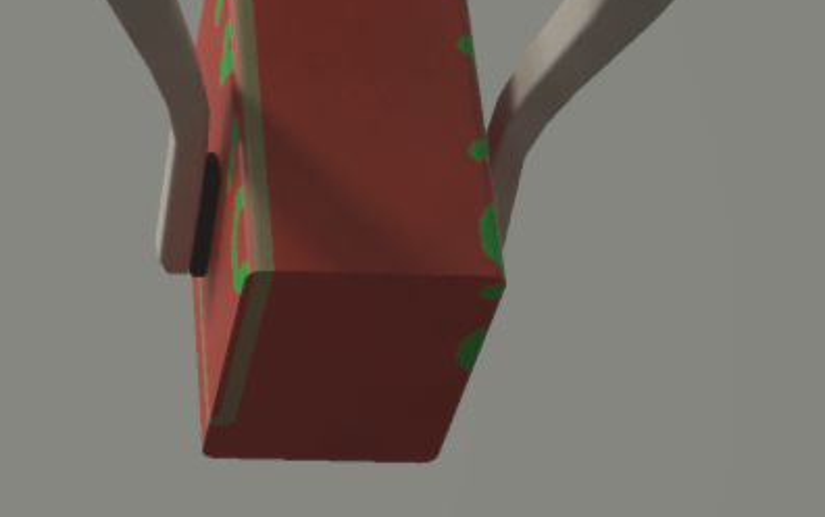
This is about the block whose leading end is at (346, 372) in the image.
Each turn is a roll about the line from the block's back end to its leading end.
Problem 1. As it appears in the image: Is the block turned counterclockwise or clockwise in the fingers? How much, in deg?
Counterclockwise, 2°
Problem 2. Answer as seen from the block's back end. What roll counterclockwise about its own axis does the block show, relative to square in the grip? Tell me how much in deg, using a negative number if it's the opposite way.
-2
